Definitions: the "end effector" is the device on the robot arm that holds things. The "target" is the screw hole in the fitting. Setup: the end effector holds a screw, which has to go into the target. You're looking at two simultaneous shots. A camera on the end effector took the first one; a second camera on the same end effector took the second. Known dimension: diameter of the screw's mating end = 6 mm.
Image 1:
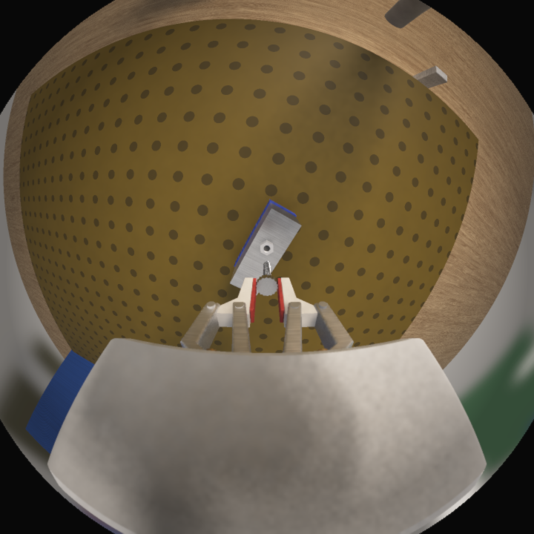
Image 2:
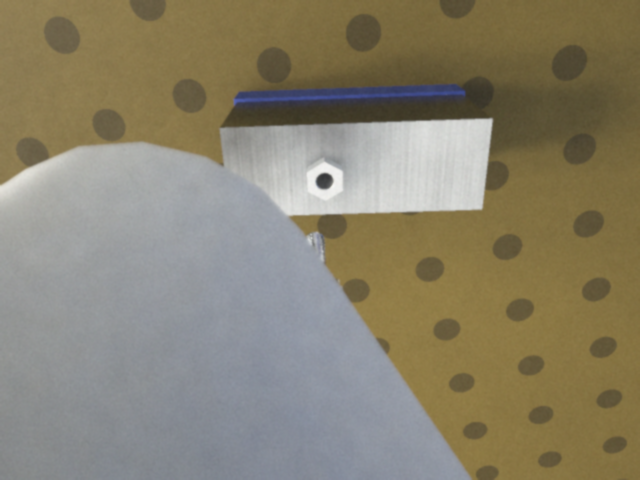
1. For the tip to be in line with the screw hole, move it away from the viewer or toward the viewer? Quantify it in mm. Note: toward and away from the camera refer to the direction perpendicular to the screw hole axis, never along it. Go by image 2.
toward, 2.1 mm

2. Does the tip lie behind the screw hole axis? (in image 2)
yes

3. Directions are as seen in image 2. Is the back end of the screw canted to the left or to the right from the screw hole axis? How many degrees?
0°

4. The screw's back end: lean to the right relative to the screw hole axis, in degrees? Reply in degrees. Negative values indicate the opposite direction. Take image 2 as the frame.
0
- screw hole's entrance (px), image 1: (266, 248)
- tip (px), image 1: (266, 264)
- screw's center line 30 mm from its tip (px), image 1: (266, 284)
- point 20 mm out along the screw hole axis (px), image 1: (266, 256)
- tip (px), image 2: (314, 240)
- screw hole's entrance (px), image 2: (325, 181)
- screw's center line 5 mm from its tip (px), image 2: (314, 248)
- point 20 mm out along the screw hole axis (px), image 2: (325, 202)
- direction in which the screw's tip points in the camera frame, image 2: [0.00, -0.46, 0.89]
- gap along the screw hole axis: 44.5 mm
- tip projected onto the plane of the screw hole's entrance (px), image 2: (315, 187)
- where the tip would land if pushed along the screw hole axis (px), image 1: (266, 245)
